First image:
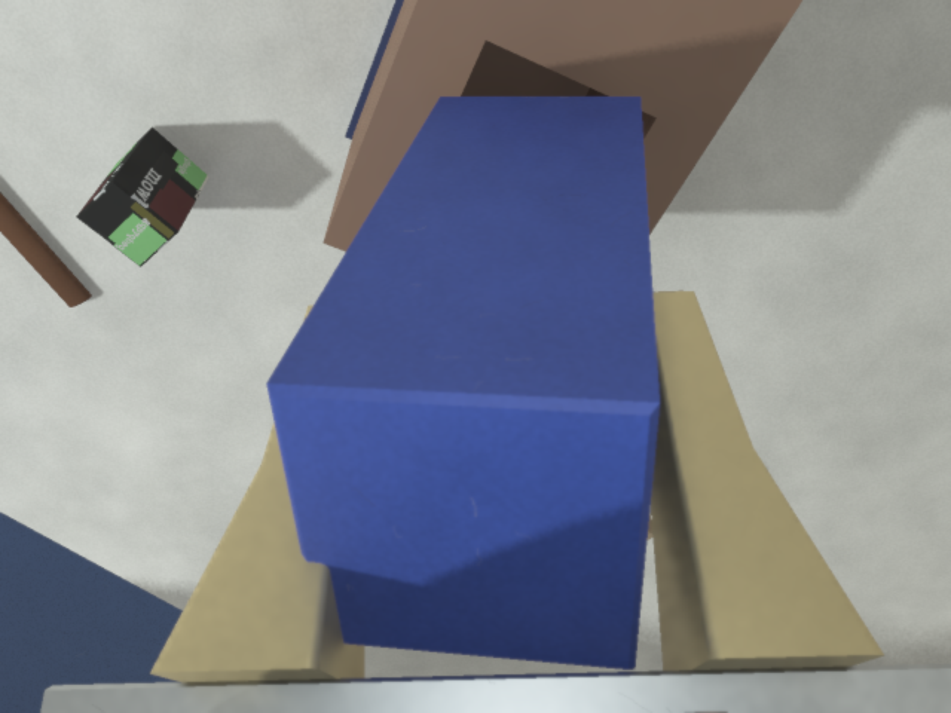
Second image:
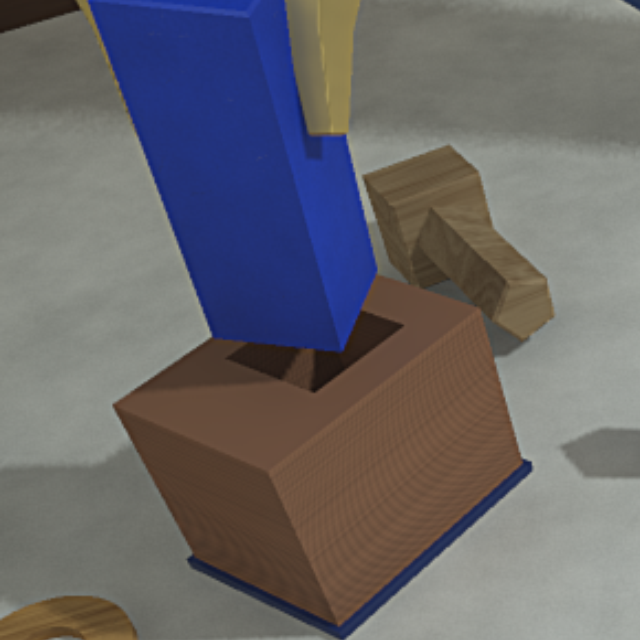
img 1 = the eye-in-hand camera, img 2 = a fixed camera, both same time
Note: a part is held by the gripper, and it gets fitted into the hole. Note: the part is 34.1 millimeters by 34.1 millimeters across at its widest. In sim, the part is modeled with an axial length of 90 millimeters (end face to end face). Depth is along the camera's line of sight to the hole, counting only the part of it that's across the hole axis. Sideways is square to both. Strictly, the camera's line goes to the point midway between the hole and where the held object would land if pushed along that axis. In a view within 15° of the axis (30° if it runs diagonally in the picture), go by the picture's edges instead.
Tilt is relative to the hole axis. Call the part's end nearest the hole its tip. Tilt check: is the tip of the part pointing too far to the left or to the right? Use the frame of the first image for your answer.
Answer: right
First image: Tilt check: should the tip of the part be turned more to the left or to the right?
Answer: left
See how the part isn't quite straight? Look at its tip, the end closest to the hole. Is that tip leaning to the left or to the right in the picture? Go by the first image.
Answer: Right
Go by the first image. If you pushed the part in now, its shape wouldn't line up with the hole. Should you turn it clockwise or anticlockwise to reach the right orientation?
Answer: Turn it clockwise.
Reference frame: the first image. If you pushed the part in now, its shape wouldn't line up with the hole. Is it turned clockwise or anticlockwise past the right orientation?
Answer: It's turned anticlockwise past it.
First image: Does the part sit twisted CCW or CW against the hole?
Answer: It sits twisted 27° CCW.
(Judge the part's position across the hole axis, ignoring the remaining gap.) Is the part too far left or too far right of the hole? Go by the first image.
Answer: right
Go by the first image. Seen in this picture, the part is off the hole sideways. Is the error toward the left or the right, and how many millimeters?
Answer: Toward the right, 1 mm
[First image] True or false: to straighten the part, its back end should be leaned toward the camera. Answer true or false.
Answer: false
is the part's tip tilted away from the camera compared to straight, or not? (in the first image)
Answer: yes
